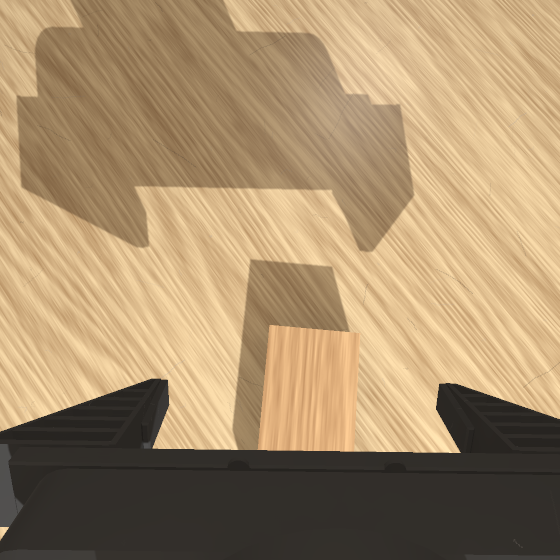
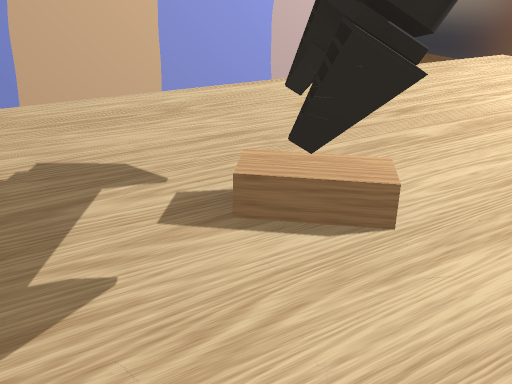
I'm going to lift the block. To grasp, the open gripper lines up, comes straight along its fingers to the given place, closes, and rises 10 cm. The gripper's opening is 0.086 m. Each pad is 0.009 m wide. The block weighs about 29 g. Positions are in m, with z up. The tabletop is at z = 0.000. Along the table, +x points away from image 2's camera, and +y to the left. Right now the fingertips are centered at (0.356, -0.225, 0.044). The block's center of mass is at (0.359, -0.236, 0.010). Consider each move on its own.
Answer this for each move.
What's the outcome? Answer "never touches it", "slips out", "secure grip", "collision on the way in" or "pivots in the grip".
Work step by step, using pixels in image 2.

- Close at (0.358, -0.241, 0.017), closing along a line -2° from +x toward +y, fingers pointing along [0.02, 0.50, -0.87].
Open fingertips: (336, 213) and (319, 144)
Their height above the table: 0.017 m
Way in: clear.
The fingers overlap it by 0.007 m from their tips.
Width at the pads: 0.034 m
Once gripped, the pads press on it about 5° from head-on.
Weight: about 29 g
Center of mass: (314, 186)
The pads can hold that.
Answer: secure grip

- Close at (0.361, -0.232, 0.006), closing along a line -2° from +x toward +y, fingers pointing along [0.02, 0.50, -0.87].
Open fingertips: (311, 234) and (302, 162)
Their height above the table: 0.006 m
Way in: clear.
The fingers overlap it by 0.019 m from their tips.
Width at the pads: 0.035 m
Once gripped, the pads press on it head-on.
Weight: about 29 g
Center of mass: (314, 186)
The pads can hold that.
Answer: secure grip

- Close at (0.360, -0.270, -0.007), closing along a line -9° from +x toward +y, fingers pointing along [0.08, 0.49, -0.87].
Open fingertips: (393, 268) and (382, 189)
Their height above the table: -0.007 m
Way in: a finger hits the table at (401, 177).
Answer: collision on the way in
